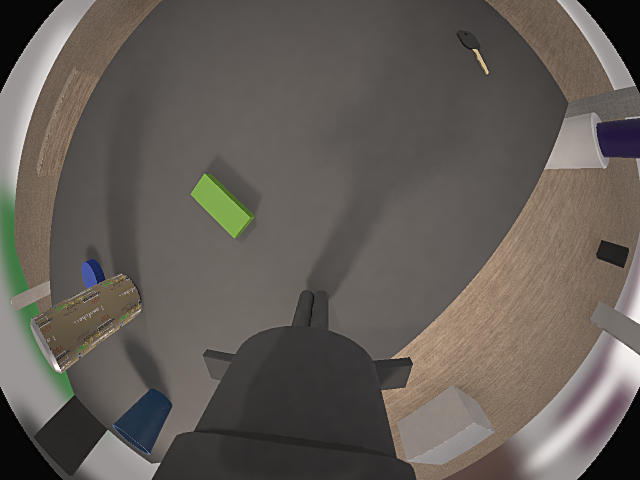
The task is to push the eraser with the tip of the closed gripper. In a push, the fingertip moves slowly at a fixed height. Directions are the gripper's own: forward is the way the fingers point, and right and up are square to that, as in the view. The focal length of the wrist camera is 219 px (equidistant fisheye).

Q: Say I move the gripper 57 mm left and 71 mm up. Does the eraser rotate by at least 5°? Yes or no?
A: Yes

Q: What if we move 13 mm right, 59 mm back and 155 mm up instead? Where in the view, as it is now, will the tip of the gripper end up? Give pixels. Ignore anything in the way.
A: [332, 47]

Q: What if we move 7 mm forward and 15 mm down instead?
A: [314, 313]
